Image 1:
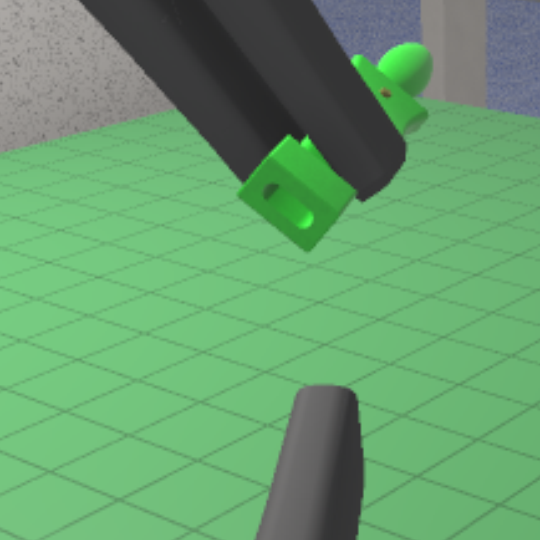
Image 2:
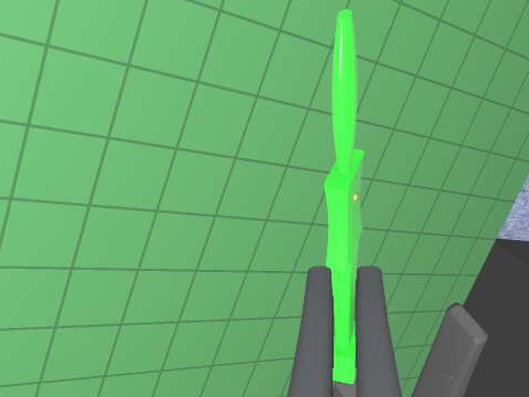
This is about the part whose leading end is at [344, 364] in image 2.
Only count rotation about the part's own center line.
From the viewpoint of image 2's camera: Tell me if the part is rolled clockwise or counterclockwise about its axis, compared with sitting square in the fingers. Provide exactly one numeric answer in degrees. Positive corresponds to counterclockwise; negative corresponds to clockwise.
-14
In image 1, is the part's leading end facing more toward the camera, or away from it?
Toward
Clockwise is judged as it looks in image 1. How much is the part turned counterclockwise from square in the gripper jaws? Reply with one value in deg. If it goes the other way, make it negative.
14
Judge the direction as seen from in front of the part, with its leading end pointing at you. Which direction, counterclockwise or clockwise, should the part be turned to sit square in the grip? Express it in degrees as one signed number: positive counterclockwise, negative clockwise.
-14
